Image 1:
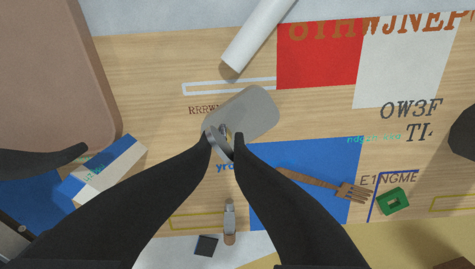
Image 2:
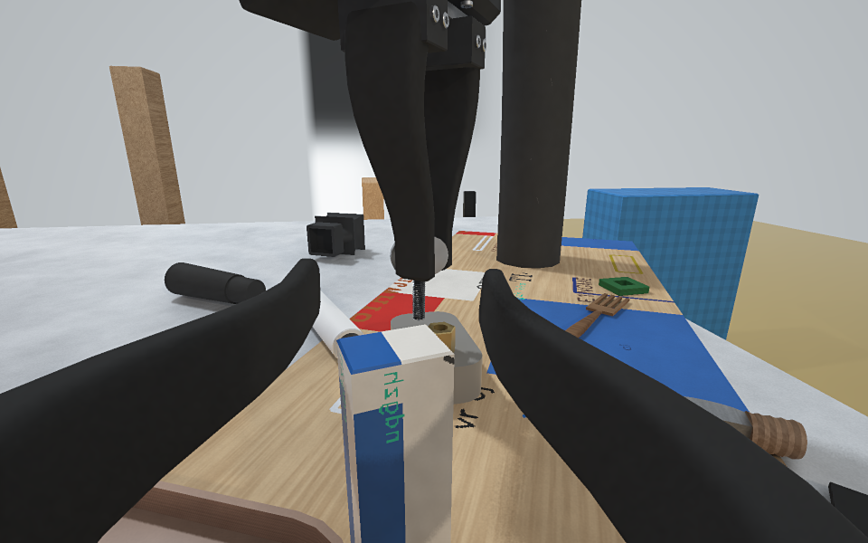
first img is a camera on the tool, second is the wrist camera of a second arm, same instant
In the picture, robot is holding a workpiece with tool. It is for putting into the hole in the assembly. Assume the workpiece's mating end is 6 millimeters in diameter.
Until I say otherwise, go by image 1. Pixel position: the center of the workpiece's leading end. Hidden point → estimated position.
(222, 127)
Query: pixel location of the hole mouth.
(222, 139)
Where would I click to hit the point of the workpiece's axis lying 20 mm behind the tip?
(221, 137)
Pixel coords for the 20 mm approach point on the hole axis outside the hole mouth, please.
(221, 151)
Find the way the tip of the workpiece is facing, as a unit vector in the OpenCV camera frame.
[-0.04, -0.38, 0.92]
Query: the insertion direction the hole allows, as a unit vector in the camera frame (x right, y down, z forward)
[-0.03, -0.37, 0.93]
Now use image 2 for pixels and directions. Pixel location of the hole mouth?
(440, 327)
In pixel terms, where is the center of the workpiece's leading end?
(418, 318)
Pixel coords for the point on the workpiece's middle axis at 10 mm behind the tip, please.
(418, 298)
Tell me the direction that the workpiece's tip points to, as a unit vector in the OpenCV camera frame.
[-0.02, 0.96, 0.29]
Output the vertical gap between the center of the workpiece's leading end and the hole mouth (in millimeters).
3
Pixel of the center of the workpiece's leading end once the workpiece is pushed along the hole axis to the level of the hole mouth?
(418, 323)
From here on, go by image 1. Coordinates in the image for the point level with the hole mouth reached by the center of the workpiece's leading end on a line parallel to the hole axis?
(223, 126)
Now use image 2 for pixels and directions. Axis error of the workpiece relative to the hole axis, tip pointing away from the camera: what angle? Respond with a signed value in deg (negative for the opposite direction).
0
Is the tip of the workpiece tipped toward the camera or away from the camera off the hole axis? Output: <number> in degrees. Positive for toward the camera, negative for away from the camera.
0
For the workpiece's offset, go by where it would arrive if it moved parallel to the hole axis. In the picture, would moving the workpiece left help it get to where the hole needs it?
No
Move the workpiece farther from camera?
No
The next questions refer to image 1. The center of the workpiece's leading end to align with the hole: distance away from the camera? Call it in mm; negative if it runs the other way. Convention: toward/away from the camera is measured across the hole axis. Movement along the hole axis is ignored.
+11
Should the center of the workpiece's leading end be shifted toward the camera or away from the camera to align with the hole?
away
